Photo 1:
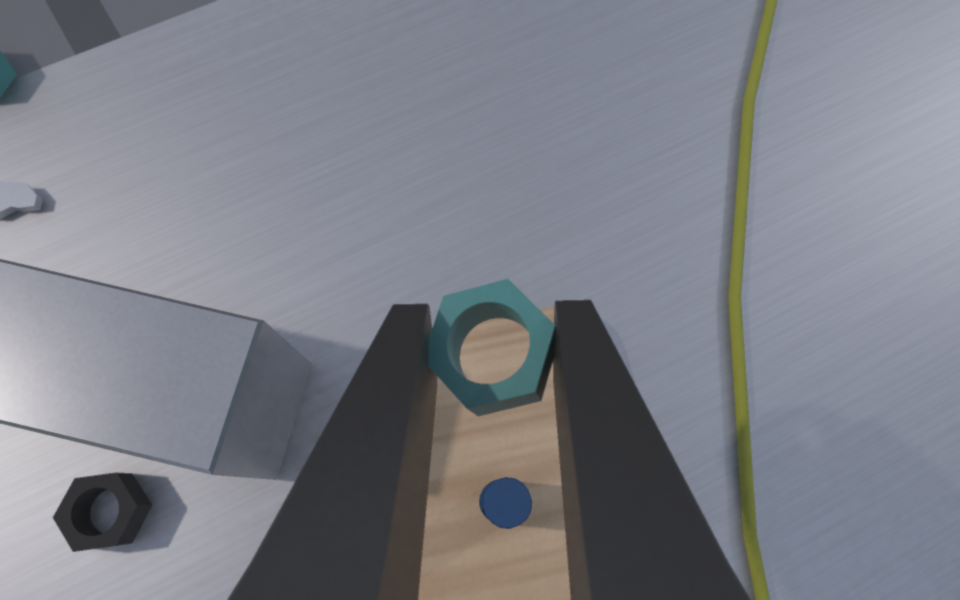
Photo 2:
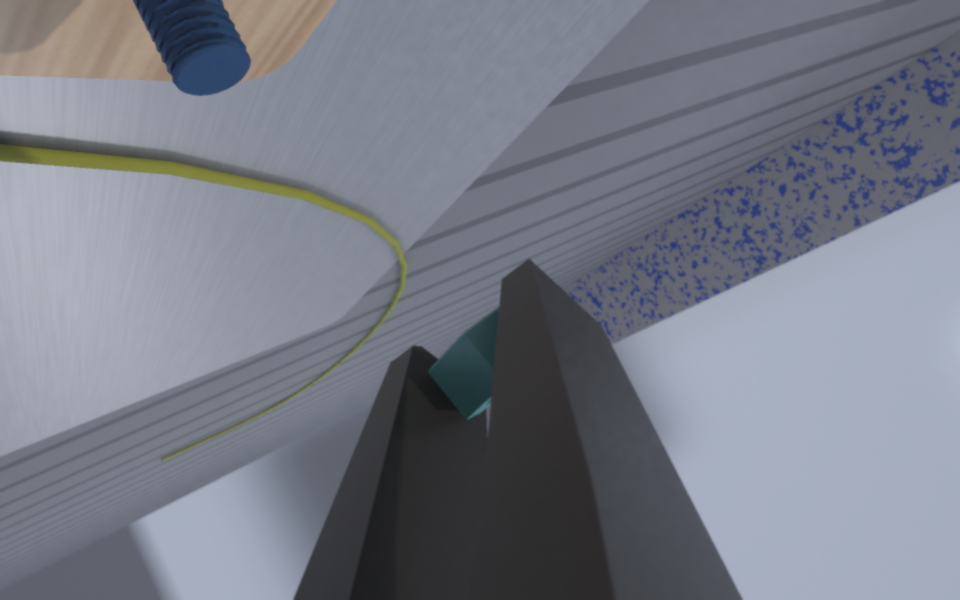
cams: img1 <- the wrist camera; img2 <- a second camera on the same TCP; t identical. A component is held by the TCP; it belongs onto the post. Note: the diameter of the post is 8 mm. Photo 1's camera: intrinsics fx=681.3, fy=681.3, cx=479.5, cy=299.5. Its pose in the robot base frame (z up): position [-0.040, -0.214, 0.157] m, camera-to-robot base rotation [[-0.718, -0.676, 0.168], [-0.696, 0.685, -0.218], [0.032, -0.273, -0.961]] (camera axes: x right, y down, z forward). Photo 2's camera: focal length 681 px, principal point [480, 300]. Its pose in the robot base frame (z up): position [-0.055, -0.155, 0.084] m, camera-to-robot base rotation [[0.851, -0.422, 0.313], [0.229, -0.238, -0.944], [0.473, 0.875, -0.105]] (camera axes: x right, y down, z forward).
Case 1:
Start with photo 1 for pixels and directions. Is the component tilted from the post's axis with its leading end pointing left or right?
right

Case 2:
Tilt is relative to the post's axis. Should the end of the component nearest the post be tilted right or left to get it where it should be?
left

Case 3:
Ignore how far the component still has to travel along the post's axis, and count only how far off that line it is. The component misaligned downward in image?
No

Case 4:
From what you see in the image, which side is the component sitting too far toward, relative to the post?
The left

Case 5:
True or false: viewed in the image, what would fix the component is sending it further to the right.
True

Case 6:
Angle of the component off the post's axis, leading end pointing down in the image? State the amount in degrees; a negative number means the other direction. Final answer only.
+1

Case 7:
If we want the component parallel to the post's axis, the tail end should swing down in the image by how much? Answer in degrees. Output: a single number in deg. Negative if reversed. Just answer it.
+1

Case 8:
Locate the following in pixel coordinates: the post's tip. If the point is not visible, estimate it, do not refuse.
[507, 502]

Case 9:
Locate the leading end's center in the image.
[497, 355]

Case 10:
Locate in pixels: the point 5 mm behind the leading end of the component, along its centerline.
[490, 345]

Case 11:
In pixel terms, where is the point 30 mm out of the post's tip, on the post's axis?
[526, 506]

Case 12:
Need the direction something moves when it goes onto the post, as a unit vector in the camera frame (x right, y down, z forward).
[-0.03, 0.27, 0.96]

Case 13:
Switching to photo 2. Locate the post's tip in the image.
[214, 73]

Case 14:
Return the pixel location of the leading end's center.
[477, 333]

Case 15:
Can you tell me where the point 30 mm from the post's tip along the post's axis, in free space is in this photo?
[352, 341]

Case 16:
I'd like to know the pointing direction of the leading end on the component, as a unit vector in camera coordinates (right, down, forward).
[-0.64, -0.75, 0.18]

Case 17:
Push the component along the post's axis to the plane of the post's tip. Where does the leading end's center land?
[342, 80]

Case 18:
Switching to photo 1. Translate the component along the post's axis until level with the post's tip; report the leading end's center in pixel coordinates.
[485, 396]

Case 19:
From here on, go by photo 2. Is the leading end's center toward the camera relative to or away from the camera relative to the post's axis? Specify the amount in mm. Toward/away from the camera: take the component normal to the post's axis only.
away, 12.6 mm

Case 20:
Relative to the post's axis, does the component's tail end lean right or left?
right
